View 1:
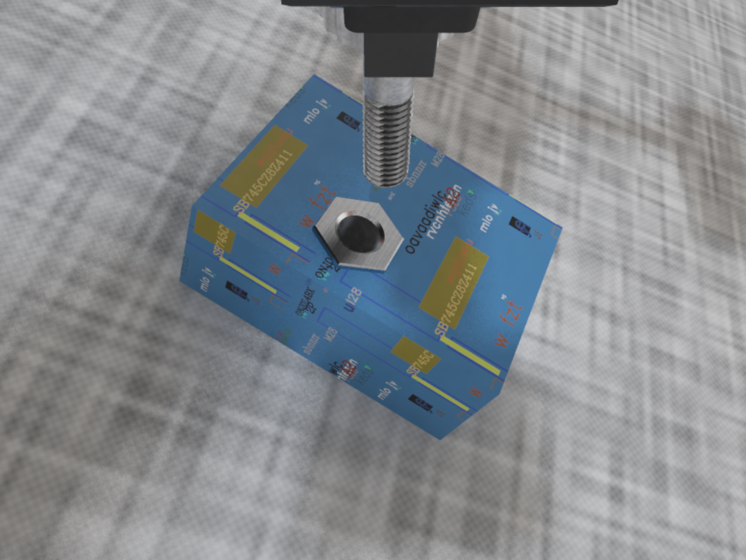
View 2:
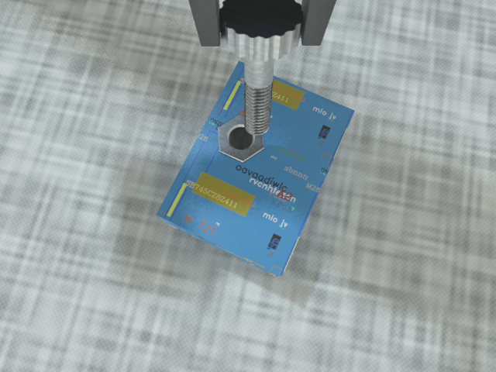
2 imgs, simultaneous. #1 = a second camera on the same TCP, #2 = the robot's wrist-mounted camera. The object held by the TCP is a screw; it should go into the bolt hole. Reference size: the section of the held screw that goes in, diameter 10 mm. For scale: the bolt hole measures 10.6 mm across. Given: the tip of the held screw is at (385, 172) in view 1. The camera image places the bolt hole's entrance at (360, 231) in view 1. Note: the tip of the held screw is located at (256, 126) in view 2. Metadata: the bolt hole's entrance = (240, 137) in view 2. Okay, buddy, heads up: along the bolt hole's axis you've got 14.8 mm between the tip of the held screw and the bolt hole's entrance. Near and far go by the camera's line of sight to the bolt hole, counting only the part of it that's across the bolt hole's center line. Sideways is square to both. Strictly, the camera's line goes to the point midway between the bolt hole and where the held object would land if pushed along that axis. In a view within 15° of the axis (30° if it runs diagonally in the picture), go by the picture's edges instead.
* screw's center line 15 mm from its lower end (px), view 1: (387, 122)
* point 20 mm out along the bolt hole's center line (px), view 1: (389, 177)
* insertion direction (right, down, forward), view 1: [-0.32, 0.50, 0.80]
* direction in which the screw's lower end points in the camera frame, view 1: [0.00, 0.53, 0.85]
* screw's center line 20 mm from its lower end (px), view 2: (258, 87)
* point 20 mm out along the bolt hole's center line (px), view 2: (240, 118)
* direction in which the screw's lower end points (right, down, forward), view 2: [0.00, 0.53, 0.85]
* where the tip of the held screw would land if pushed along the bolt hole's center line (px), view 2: (255, 140)
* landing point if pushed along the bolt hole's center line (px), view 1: (365, 211)
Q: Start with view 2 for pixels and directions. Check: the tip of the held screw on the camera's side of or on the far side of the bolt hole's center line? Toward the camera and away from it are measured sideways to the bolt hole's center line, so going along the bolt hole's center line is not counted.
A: camera's side
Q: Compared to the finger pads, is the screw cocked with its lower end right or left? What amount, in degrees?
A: 0°
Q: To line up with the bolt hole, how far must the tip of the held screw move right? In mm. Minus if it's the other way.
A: -6.4
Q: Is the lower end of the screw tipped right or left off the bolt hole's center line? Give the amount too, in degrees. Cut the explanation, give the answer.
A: 1° right
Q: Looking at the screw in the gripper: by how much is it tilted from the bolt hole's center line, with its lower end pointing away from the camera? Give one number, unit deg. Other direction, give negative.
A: -18
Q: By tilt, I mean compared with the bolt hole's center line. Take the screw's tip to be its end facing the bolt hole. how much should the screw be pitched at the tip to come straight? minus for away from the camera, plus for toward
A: -18°
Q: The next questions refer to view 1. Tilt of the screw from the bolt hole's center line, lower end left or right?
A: right
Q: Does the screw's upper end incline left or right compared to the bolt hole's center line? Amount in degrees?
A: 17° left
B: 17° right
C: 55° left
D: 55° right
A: A
